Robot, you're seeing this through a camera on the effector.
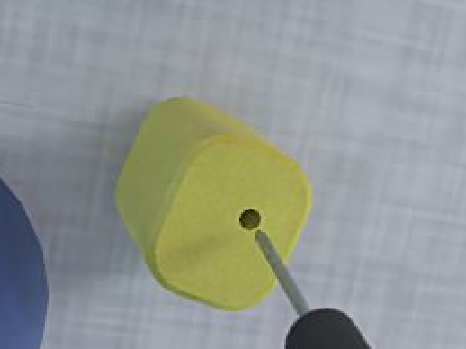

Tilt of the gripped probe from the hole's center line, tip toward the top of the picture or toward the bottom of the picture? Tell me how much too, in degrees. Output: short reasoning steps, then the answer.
Tip at (257, 230)
30 mm back along its center line: (302, 308)
If it were straight, that would be at (309, 287)
The difference has a component of 21.3 px toward the bottom of the picture
At about 6.88 px/mm, that's 21.3 / 6.88 = 3.1 mm
Its tail end leans asin(3.1 / 30) = 6° that way, so its tip points toward the top of the picture
So: 6° up
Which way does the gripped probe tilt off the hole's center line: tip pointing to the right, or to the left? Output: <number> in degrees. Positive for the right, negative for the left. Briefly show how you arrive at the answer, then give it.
Tip at (257, 230)
30 mm back along its center line: (302, 308)
If it were straight, that would be at (309, 287)
The difference has a component of 6.9 px to the left
At about 7.06 px/mm, that's 6.9 / 7.06 = 1.0 mm
Its tail end leans asin(1.0 / 30) = 2° that way, so its tip points to the right
So: 2
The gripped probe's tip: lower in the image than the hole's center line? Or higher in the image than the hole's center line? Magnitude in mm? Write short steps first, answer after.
Tip at (257, 230), hole at (250, 219)
Gap along the axis ≈ 2.5 mm
Pushed straight in, it lands at (253, 226)
Its miss has a component of 7.7 px toward the bottom of the picture
Scale that way ≈ 5.96 px/mm
Offset = 7.7 / 5.96 = 1.3 mm
So: 1.3 mm lower
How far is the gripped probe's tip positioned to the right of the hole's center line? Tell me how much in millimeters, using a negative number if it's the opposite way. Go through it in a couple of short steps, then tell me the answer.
Tip at (257, 230), hole at (250, 219)
Gap along the axis ≈ 2.5 mm
Pushed straight in, it lands at (253, 226)
Its miss has a component of 3.4 px to the right
Scale that way ≈ 6.06 px/mm
Offset = 3.4 / 6.06 = 0.6 mm
So: 0.6
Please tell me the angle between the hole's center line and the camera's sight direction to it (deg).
20
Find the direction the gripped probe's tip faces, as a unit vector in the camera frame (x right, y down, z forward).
[-0.29, -0.39, 0.87]
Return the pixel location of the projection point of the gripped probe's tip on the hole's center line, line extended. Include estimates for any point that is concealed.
(253, 223)
